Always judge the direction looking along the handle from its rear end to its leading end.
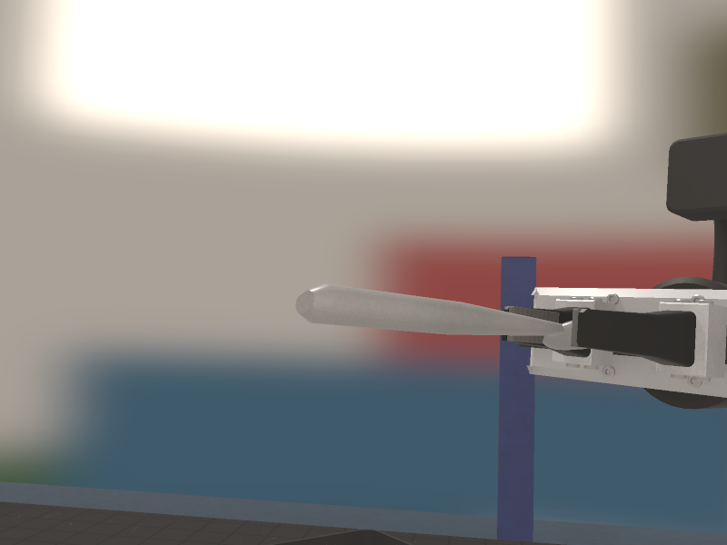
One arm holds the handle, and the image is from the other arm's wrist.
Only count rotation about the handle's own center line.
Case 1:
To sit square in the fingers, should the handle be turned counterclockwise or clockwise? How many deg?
counterclockwise, 26 deg
